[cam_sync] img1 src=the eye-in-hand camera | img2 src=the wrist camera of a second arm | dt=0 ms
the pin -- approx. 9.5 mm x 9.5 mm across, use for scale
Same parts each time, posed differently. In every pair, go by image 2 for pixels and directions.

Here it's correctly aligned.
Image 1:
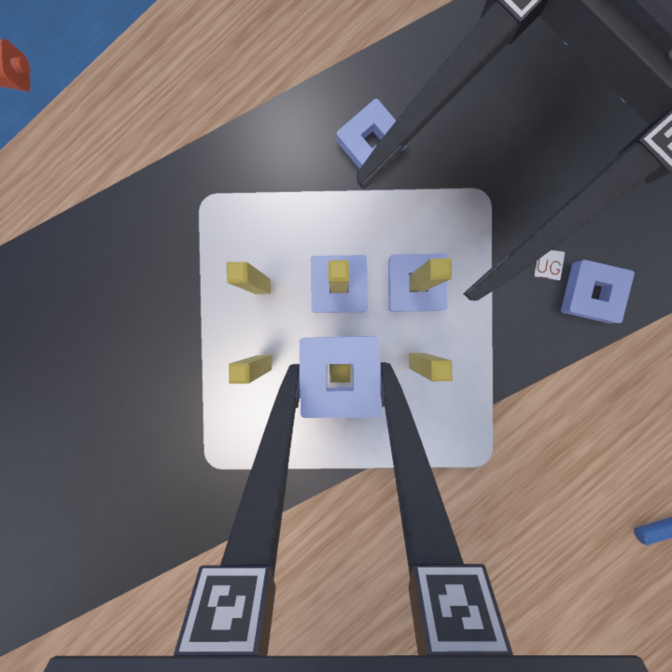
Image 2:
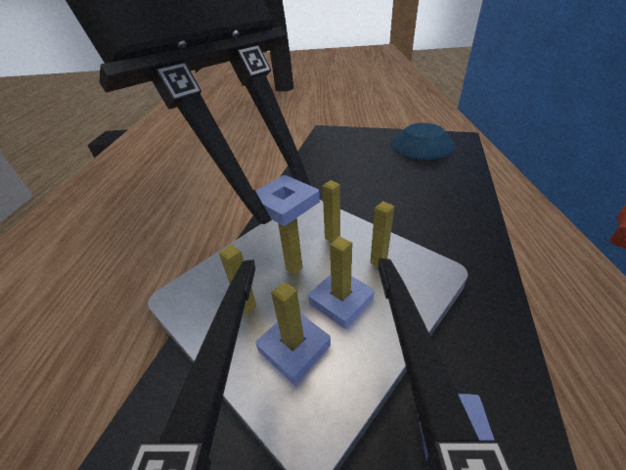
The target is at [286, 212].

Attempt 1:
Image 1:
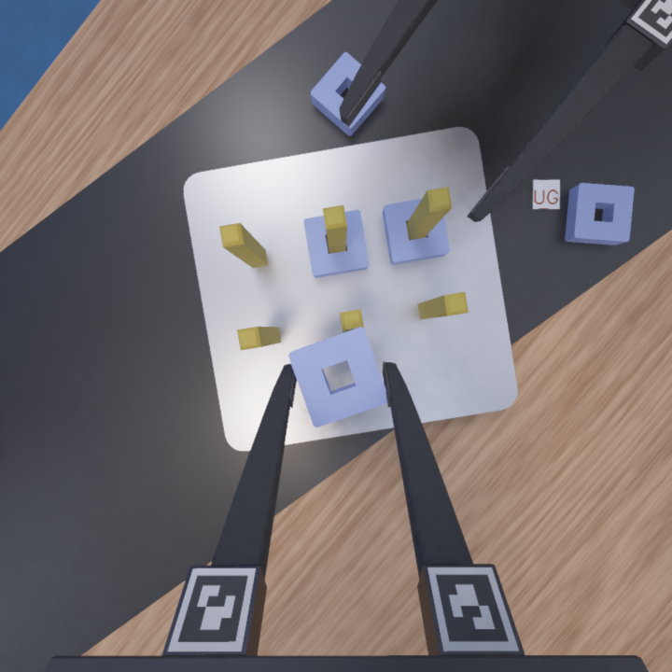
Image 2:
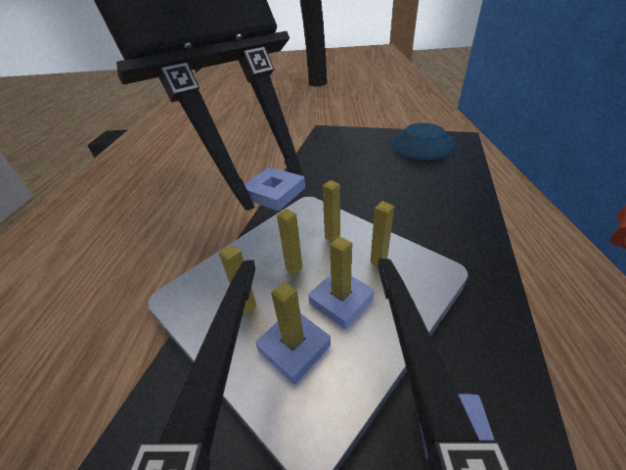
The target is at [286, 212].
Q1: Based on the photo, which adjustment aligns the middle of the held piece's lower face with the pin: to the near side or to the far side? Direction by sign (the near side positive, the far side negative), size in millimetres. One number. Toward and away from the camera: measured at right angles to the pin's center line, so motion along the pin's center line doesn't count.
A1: 23.4
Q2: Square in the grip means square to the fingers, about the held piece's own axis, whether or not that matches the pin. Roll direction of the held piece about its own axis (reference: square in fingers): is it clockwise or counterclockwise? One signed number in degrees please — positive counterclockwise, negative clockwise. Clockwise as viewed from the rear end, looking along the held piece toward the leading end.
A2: 19
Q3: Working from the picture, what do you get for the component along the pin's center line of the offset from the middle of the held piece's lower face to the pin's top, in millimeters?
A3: 2.0 mm

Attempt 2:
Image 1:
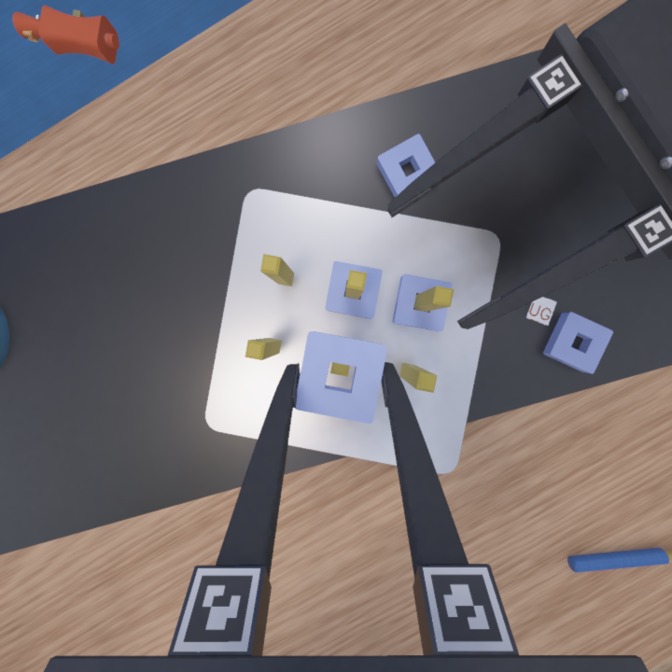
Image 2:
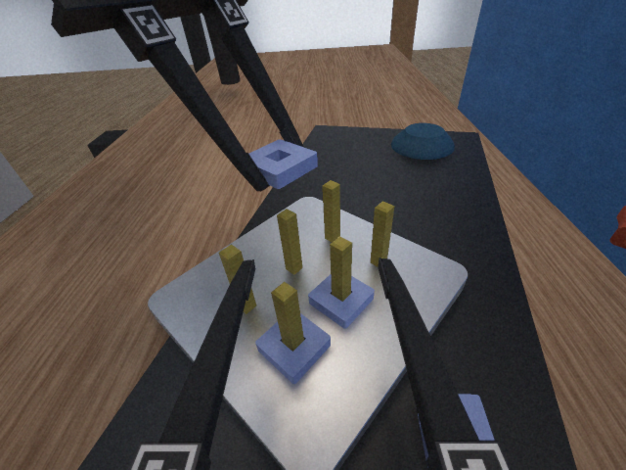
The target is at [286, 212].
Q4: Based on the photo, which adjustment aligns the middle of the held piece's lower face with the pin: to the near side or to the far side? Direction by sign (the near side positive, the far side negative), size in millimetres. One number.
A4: 0.0
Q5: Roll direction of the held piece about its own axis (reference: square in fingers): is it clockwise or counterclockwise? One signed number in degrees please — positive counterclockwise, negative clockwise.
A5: -11
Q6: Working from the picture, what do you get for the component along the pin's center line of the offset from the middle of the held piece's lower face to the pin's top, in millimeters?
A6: 32.4 mm

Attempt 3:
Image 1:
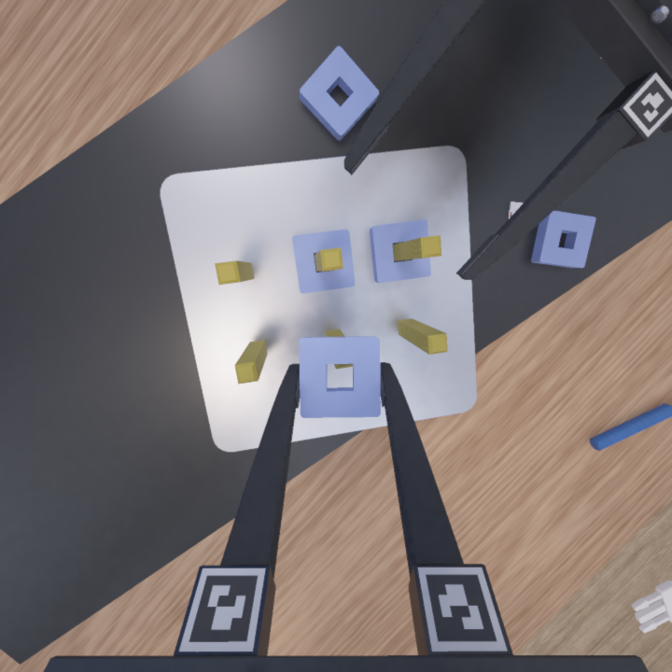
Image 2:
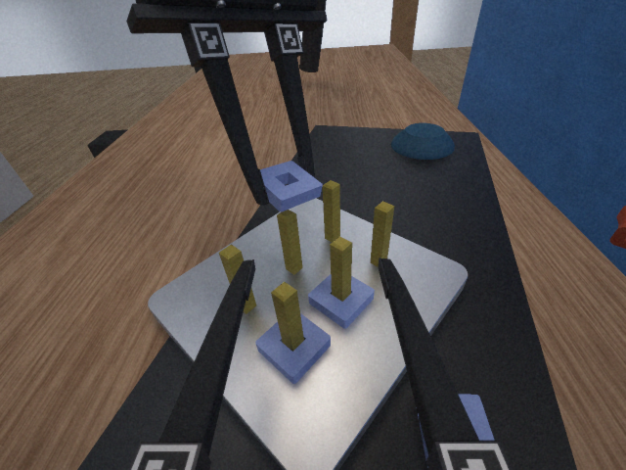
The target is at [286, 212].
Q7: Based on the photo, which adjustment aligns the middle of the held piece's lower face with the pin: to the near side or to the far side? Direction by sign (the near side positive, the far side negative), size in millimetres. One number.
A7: 4.9
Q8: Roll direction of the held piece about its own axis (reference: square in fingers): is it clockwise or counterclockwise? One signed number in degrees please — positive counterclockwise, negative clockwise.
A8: 0
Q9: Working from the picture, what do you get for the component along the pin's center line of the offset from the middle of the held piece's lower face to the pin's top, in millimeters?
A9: 14.2 mm

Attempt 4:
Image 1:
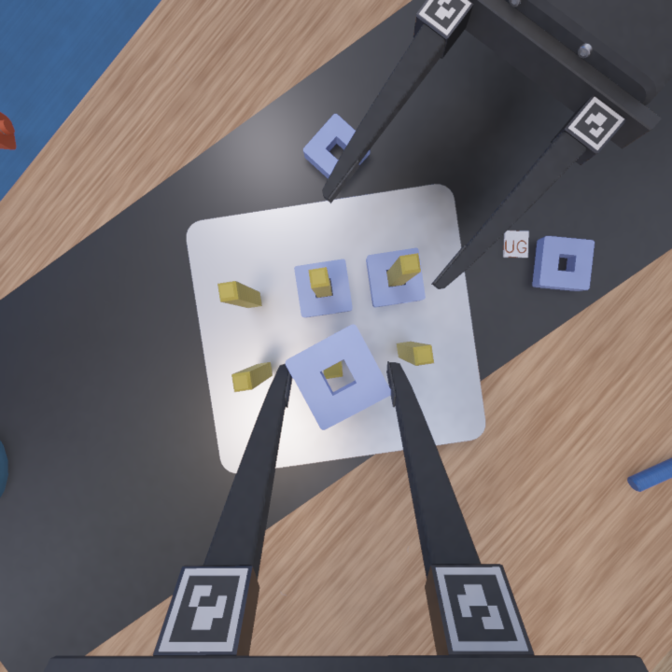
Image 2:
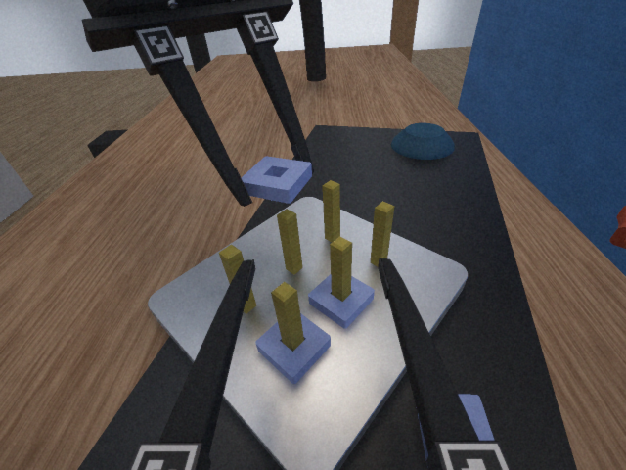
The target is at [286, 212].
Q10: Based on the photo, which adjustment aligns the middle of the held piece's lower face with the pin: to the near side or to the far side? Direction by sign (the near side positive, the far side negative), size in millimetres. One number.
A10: -1.8
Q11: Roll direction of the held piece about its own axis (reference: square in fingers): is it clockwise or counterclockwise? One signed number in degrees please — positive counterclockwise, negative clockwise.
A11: 27
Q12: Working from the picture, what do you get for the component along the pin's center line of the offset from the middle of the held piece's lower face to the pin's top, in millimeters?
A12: 23.2 mm
